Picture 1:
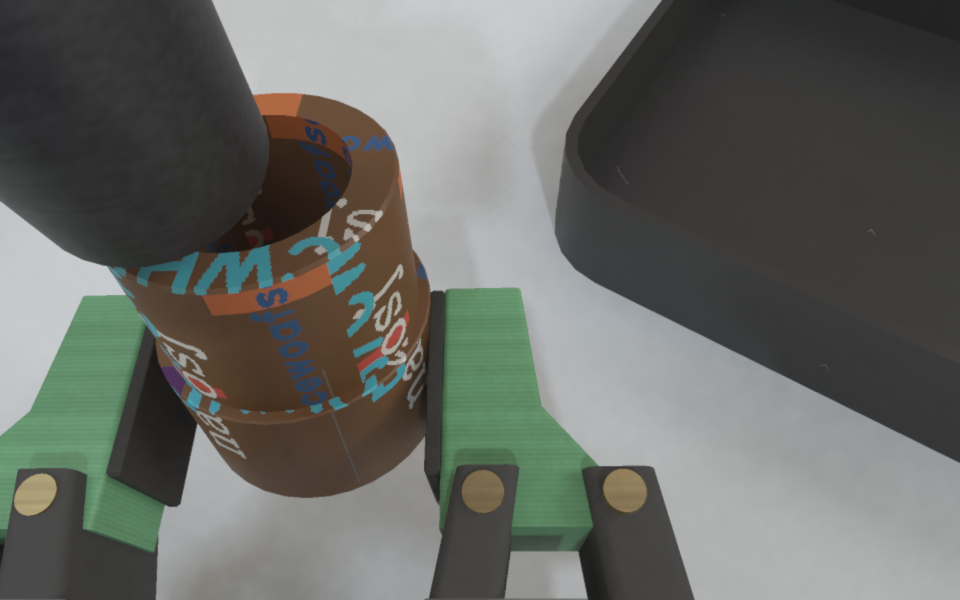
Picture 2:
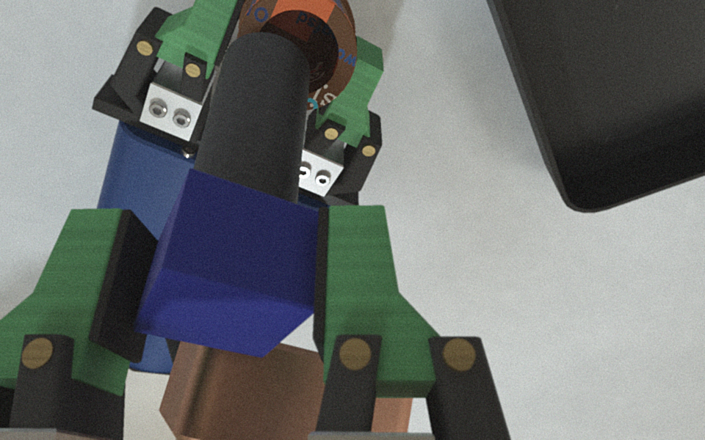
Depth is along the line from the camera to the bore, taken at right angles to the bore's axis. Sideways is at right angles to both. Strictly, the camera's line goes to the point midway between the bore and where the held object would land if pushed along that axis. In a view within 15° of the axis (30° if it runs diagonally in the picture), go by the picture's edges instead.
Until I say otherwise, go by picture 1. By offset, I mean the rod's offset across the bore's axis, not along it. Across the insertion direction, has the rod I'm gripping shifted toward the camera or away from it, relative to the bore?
It has shifted toward the camera.
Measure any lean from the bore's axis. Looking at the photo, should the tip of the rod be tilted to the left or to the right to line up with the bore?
To the left.
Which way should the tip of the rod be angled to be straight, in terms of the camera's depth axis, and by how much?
Toward the camera, 19°
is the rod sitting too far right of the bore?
no
